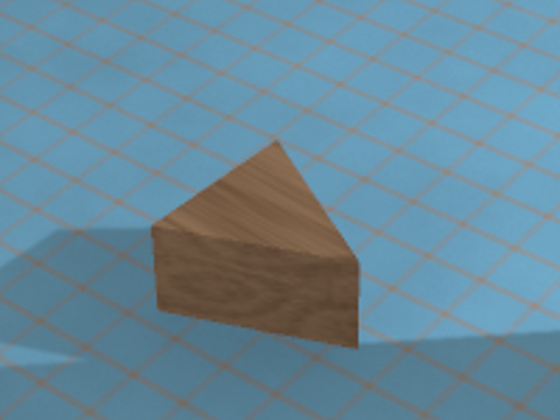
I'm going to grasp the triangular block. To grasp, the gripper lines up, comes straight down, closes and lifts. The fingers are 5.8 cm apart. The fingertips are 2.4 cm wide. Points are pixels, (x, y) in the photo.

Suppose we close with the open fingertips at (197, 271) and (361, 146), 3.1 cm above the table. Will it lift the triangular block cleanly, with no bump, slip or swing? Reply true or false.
false
